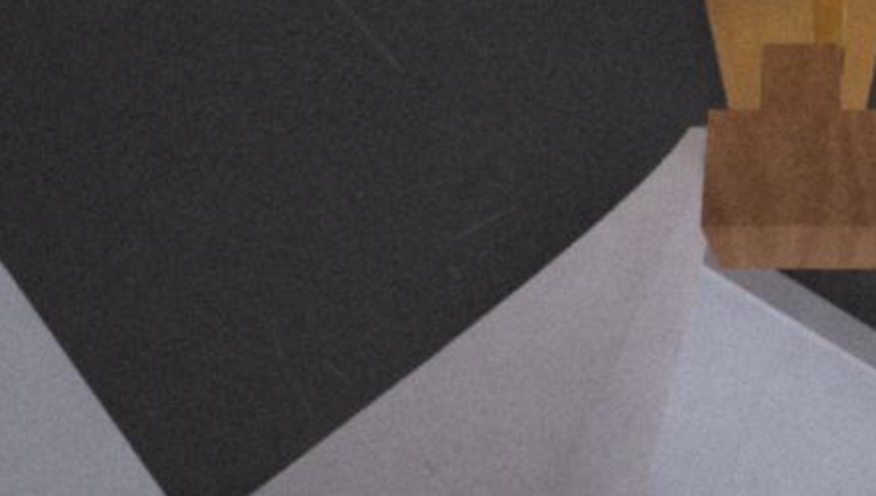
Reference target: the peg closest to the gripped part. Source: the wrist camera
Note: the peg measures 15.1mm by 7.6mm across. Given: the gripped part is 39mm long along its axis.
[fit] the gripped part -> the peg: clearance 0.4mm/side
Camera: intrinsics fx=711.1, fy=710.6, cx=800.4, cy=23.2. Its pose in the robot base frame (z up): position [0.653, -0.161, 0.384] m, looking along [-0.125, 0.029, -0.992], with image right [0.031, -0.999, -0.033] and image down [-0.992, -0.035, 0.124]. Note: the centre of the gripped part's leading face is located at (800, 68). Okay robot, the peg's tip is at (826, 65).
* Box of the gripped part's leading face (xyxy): [762, 43, 839, 90]
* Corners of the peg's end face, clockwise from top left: (813, 50), (841, 51), (838, 79), (812, 78)
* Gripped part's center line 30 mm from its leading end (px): (800, 204)
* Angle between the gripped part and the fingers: 50.3°
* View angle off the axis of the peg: 63.1°
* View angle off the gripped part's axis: 63.5°
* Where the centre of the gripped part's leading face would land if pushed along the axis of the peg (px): (801, 66)

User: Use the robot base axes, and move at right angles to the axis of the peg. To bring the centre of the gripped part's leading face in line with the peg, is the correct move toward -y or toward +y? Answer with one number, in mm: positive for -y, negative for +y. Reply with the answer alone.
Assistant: +6

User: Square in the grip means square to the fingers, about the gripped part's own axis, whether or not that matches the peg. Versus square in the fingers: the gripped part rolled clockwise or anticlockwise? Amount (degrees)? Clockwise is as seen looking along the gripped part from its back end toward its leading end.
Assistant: 0.0°

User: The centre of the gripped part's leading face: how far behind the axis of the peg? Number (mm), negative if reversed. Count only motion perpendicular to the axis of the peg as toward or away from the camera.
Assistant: +1

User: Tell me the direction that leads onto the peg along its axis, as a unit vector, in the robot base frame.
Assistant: [0.79, -0.01, -0.61]

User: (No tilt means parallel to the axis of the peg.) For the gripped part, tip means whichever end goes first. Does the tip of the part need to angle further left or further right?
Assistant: Further right

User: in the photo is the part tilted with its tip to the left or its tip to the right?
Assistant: left

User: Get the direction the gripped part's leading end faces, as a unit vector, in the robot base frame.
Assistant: [0.80, 0.04, -0.60]

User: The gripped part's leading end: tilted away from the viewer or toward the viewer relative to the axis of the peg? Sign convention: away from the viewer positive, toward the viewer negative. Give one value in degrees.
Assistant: -0.1

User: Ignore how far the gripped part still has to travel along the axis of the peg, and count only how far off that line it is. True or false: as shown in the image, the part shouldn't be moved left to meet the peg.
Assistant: True

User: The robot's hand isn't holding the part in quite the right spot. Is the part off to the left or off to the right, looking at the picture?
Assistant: It's off to the left.

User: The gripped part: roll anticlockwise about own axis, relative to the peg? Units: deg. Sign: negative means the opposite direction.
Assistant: 0.0
